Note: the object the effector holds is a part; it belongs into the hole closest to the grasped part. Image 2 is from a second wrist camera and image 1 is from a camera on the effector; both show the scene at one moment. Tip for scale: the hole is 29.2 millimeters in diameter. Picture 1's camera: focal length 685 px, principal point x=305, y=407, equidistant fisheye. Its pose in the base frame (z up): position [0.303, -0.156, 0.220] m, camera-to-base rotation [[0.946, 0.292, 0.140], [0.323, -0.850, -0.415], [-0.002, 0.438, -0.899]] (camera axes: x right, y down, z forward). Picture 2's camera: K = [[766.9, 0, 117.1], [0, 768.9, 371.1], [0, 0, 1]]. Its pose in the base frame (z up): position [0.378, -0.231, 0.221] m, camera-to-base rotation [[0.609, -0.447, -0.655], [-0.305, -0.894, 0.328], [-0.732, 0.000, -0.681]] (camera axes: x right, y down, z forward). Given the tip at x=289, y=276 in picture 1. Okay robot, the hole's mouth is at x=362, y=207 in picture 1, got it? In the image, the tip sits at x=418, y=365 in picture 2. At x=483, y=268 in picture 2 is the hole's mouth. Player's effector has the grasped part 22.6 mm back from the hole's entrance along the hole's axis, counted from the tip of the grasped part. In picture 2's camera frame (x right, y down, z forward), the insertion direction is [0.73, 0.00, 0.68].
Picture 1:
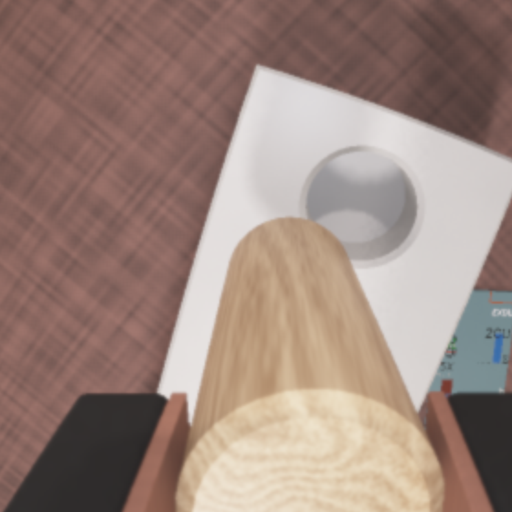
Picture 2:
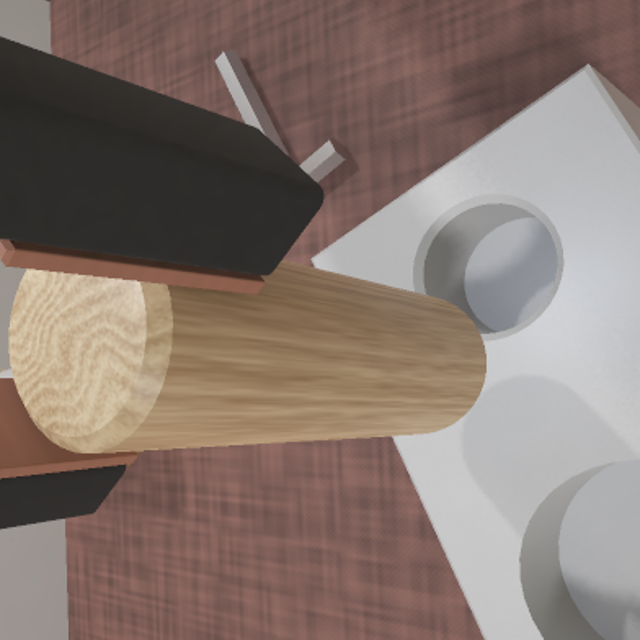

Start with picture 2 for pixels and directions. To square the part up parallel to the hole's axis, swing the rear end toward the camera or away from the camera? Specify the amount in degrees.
away, 2 degrees

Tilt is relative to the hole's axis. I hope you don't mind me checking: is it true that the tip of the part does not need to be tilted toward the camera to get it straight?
No

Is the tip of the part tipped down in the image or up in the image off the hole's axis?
down

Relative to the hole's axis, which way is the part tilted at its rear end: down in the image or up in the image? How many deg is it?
up, 2 degrees

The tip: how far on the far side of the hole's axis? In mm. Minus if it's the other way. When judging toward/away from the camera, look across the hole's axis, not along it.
0
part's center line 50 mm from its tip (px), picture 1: x=296, y=356
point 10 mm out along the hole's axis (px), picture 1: x=365, y=214
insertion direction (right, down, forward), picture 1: [0.00, -0.44, 0.90]
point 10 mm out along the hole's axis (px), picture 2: x=464, y=263
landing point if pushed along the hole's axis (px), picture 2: x=464, y=365
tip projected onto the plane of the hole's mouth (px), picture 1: x=291, y=253
